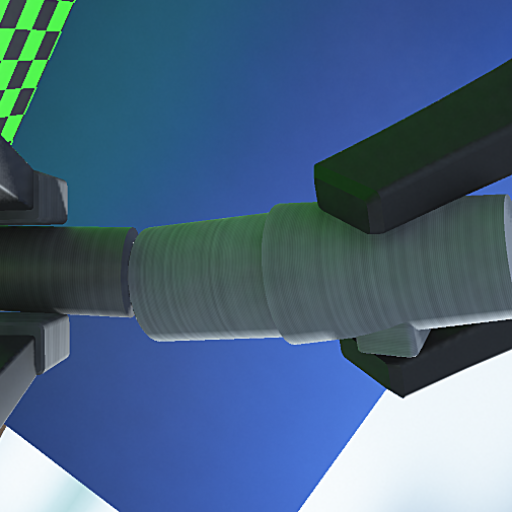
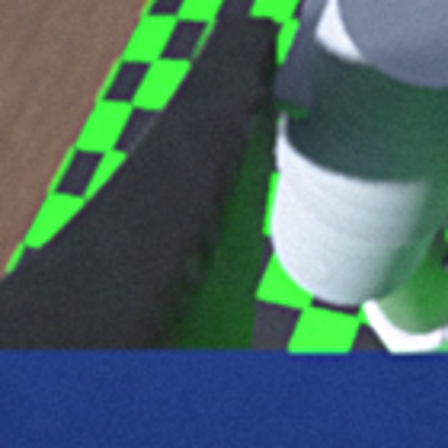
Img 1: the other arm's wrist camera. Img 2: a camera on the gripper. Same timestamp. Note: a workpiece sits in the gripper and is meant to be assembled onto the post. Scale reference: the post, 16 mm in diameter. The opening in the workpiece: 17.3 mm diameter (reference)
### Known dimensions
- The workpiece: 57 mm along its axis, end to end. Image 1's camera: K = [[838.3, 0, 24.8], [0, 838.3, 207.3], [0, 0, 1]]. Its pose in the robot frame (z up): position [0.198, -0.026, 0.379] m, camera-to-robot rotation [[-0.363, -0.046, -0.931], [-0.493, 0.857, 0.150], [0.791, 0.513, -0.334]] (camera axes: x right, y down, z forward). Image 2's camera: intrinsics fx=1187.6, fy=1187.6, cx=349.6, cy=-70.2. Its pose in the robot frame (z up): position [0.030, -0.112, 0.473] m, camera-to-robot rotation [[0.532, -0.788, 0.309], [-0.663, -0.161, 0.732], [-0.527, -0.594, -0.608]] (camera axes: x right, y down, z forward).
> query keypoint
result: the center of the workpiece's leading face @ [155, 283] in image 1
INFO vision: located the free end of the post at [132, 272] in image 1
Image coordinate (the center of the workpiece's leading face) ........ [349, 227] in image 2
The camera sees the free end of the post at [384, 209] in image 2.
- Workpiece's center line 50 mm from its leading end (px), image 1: [459, 259]
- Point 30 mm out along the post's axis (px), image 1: [310, 277]
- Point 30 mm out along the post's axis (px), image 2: [360, 152]
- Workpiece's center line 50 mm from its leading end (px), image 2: [414, 41]
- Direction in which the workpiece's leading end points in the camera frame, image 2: [-0.13, 0.57, 0.81]
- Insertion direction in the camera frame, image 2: [0.11, 0.43, 0.90]
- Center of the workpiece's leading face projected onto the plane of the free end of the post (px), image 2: [352, 232]
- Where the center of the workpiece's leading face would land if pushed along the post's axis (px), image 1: [138, 283]
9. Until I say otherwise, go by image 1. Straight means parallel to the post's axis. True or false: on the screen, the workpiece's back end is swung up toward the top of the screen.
True
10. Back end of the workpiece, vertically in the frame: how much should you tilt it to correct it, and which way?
6°, down
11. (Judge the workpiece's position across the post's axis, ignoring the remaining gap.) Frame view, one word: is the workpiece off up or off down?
down
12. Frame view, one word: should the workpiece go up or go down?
up
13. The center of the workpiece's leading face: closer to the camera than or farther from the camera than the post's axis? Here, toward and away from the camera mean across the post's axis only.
Farther
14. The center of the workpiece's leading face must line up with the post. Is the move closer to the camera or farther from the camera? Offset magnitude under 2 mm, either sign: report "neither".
Closer
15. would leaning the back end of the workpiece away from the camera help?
yes
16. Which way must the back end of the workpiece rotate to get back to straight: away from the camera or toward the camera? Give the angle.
Away from the camera, 16°
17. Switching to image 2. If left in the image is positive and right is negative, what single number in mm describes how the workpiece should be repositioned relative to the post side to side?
-4.4 mm
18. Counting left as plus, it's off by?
4.4 mm
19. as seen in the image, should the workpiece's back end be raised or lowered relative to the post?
it should be lowered.
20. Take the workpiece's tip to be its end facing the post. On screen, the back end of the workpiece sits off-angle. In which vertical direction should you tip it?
Down
